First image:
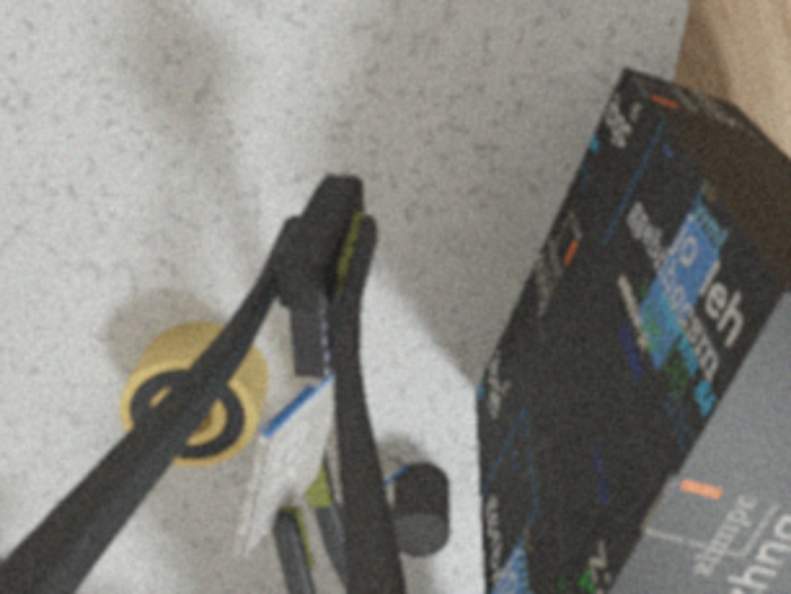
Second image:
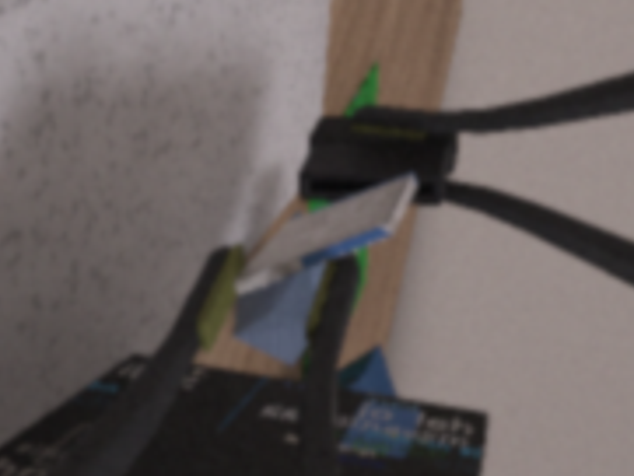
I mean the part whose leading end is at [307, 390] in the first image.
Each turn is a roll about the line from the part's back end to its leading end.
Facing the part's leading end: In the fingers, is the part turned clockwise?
Yes
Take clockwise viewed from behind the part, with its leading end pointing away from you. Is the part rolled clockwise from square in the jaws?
No
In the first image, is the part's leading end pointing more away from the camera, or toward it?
Toward
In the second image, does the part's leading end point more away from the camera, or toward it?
Away
